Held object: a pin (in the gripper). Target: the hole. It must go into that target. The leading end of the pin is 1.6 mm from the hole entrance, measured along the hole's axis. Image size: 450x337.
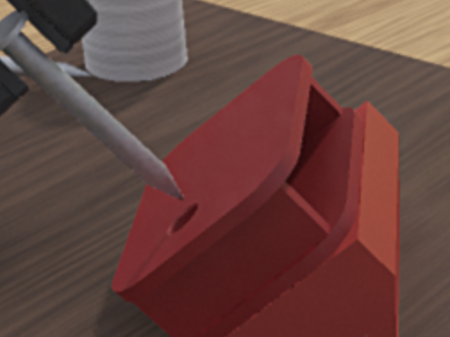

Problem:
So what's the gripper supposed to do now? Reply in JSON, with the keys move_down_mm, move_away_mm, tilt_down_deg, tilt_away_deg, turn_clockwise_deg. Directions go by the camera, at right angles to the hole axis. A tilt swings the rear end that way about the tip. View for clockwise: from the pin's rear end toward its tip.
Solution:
{"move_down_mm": 2.4, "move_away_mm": -3.2, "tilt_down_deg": 0, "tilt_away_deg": 9, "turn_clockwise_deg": 0}
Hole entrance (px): (182, 219)
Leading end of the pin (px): (182, 199)
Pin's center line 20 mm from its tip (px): (100, 123)
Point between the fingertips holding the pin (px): (46, 71)
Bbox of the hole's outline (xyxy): [168, 204, 196, 233]
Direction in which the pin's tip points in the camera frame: [0.56, 0.63, 0.54]
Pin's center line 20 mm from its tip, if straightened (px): (96, 119)
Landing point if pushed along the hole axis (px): (189, 205)
